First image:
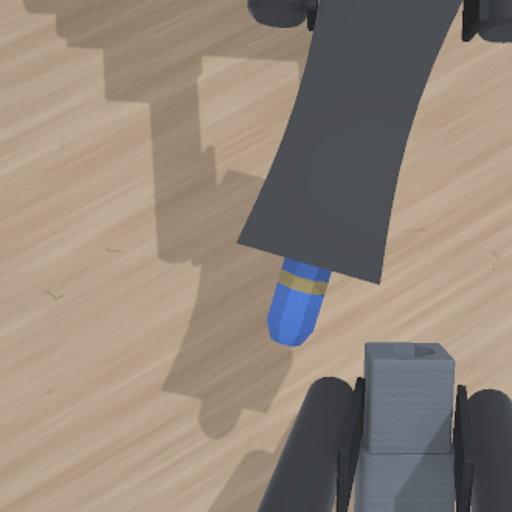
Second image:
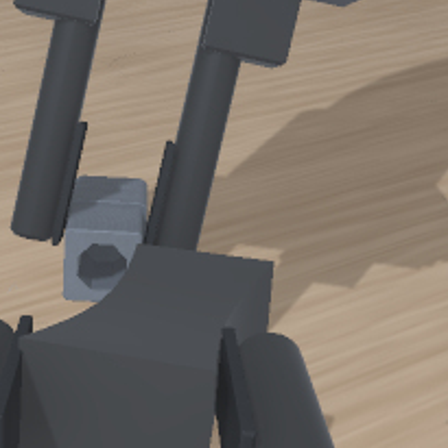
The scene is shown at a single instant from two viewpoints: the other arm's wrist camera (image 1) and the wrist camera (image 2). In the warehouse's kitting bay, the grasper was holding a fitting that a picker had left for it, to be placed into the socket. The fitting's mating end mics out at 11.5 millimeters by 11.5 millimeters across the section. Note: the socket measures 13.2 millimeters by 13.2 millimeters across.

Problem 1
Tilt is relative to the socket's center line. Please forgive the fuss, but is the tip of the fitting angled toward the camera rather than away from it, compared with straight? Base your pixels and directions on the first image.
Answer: No

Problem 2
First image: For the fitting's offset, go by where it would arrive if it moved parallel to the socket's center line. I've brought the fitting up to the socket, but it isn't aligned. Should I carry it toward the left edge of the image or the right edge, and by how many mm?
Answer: The right edge, 30.5 mm

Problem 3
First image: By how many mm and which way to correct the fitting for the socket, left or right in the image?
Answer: 30.5 mm right

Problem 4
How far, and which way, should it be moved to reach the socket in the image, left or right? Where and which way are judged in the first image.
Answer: 30.5 mm right

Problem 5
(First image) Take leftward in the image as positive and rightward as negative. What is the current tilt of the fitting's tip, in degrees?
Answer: 15°

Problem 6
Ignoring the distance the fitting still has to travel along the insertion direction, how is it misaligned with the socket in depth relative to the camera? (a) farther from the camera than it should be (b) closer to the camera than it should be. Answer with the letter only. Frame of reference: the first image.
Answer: b

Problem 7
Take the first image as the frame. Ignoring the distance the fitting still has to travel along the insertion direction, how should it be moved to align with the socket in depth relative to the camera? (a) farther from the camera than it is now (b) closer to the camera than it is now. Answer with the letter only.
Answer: a

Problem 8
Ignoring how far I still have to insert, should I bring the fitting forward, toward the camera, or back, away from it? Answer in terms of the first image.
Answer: I should bring it back.
